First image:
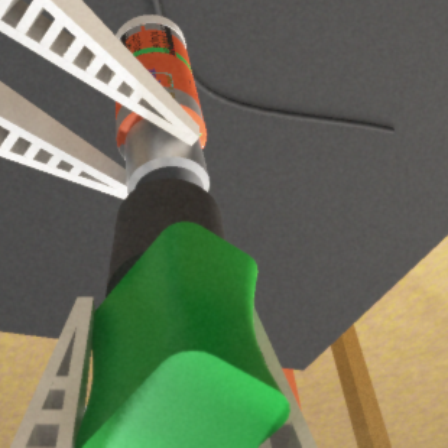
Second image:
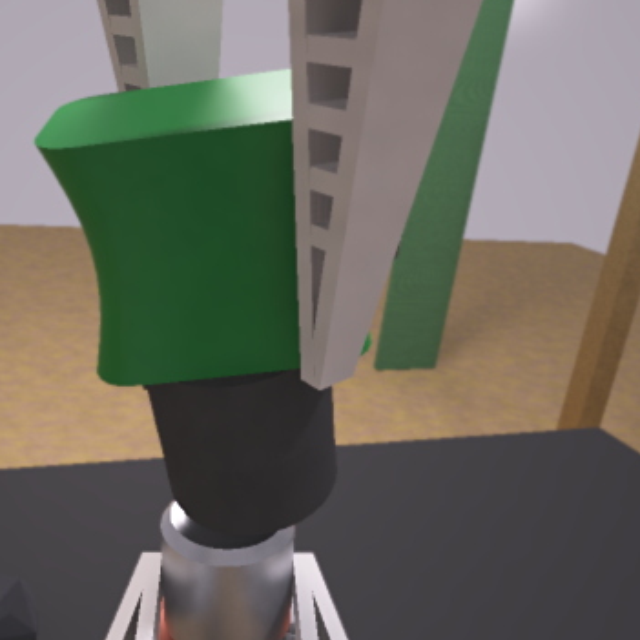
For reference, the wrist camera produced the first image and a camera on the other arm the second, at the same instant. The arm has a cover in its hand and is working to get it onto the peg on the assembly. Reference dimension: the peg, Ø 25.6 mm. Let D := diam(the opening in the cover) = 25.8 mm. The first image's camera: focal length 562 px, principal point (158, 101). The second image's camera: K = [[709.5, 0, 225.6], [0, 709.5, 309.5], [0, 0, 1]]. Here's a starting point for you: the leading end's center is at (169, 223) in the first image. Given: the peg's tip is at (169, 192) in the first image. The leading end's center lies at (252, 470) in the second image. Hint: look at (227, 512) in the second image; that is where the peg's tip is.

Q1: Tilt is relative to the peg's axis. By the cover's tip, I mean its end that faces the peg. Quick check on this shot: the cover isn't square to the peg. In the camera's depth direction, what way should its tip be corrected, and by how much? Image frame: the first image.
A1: Toward the camera, 13°
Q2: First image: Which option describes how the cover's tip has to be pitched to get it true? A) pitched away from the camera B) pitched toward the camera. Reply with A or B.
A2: B
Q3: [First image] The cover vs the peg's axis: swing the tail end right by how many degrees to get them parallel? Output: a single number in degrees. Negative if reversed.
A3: 4
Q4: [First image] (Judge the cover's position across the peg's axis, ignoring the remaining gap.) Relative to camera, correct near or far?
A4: Near
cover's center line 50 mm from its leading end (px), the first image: (171, 357)
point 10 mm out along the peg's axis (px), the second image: (227, 467)
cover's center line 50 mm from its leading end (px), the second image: (217, 232)
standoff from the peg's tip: 0.0076 m
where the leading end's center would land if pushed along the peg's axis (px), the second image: (252, 505)
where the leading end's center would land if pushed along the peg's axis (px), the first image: (166, 205)
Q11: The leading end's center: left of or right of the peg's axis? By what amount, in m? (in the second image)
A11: right, 0.0048 m
